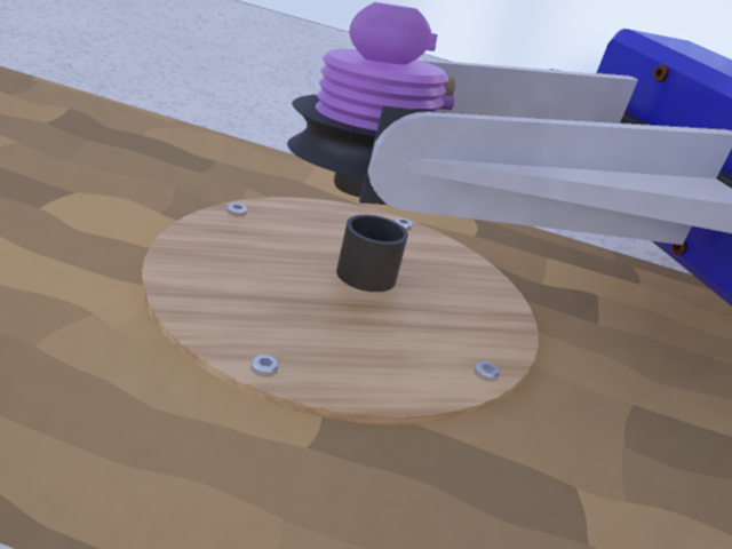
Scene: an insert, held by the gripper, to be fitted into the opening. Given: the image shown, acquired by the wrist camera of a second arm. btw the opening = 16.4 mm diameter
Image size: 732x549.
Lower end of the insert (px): [365, 188]
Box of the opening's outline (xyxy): [351, 216, 403, 241]
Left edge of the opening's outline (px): [351, 222]
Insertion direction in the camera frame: [-0.20, 0.85, 0.48]
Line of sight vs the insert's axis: 72 degrees
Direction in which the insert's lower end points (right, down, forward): [-0.16, 0.90, 0.41]
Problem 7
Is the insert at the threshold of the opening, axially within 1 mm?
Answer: No
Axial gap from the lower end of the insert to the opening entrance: 25.3 mm
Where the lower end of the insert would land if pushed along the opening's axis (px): [345, 275]
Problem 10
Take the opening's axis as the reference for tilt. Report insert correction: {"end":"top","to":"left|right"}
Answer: {"end":"top","to":"right"}
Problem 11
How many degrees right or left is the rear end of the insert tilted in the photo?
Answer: 3° left.
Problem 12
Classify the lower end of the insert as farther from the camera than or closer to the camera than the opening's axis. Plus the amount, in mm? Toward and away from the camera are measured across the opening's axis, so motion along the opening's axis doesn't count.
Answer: Closer, 32.9 mm
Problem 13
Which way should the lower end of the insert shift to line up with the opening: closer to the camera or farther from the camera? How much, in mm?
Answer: Farther, 32.9 mm
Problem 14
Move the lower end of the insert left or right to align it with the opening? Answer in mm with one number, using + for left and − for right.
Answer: -5.8
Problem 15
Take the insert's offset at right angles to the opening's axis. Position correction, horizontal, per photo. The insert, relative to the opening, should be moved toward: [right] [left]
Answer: Right
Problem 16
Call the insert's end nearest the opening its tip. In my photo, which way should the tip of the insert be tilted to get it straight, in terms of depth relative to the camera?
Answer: Away from the camera
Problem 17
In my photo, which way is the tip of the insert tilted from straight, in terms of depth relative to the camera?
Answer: Toward the camera
